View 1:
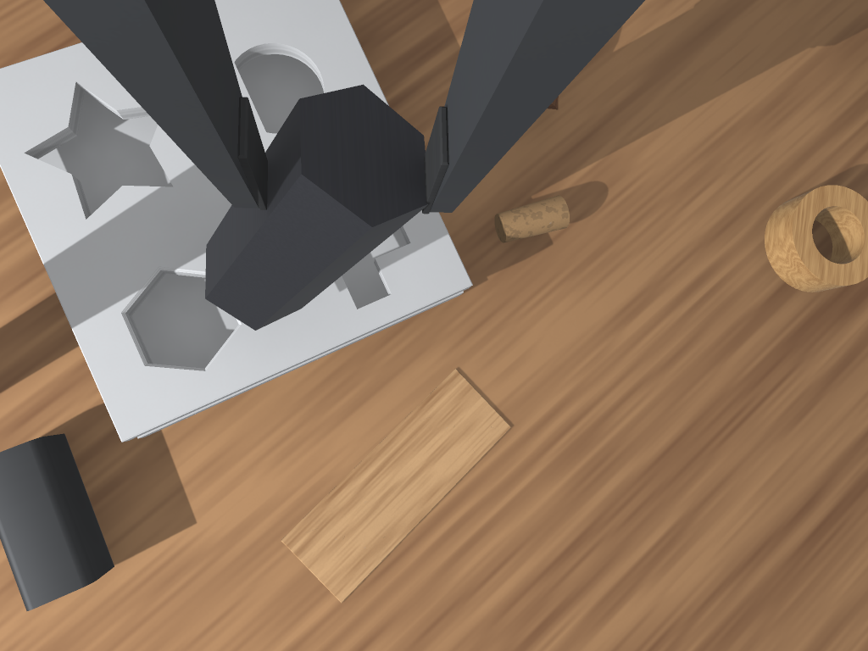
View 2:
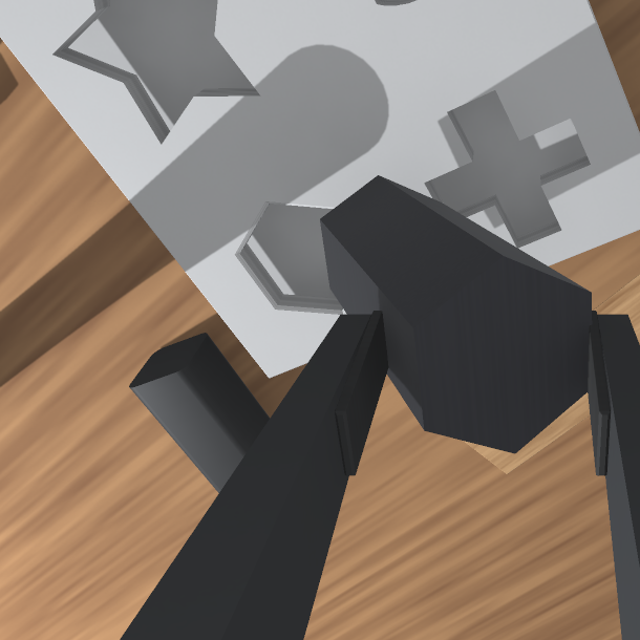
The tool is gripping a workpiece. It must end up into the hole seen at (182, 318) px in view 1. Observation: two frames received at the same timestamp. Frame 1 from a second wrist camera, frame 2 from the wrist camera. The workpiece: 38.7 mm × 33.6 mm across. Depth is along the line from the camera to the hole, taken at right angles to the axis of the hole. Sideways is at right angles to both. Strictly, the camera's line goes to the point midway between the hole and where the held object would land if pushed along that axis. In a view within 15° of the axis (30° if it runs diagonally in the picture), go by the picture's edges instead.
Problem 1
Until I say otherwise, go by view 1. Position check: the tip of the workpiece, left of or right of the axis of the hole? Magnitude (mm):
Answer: Right, 27 mm
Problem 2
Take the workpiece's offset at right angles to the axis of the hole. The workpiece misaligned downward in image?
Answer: No
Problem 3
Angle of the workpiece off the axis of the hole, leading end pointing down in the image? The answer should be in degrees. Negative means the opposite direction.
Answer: 11
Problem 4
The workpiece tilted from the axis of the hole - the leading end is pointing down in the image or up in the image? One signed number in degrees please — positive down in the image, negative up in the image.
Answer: 11
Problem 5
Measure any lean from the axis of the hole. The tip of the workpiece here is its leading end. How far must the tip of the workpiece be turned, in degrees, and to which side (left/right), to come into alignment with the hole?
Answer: 24 degrees, right
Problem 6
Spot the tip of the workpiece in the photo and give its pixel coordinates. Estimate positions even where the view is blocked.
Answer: [255, 277]
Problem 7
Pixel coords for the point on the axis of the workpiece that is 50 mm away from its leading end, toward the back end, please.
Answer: [308, 218]
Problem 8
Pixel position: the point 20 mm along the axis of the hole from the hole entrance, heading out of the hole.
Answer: [167, 311]
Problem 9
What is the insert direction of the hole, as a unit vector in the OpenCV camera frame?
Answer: [-0.15, 0.11, 0.98]
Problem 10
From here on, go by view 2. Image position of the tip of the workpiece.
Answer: [386, 244]
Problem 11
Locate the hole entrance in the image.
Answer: [306, 260]
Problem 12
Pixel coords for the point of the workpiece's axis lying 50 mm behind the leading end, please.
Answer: [443, 298]
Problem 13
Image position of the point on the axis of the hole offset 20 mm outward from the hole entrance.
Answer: [288, 294]
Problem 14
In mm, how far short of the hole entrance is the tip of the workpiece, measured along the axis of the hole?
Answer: 15 mm
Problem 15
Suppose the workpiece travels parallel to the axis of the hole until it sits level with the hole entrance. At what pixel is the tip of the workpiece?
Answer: [394, 221]
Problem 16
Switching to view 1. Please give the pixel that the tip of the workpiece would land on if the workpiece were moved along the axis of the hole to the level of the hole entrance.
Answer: [260, 285]
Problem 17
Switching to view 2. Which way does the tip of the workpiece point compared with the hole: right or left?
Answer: Left
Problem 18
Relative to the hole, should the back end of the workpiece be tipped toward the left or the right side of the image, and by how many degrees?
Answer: Toward the left side, 16 degrees
